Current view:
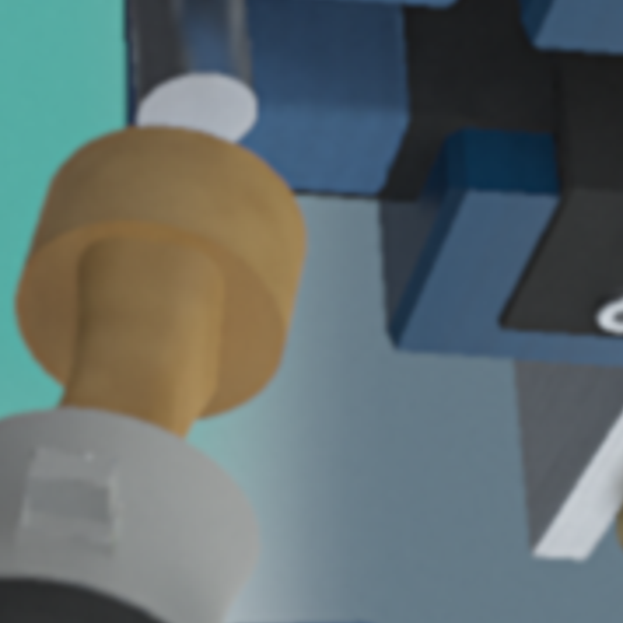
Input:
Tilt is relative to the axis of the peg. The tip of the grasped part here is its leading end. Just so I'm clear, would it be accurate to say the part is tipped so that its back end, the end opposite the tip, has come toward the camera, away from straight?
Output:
Yes
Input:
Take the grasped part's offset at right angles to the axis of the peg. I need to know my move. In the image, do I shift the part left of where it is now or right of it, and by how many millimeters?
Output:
Right of it, 2.1 mm
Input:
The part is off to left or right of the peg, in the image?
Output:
Left
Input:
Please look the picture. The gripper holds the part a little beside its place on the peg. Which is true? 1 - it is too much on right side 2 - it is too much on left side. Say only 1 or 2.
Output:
2
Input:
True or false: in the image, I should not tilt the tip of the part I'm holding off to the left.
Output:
False
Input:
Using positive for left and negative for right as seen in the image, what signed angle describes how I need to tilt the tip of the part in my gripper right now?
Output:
14°
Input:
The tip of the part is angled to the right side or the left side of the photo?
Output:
It is angled to the right side.
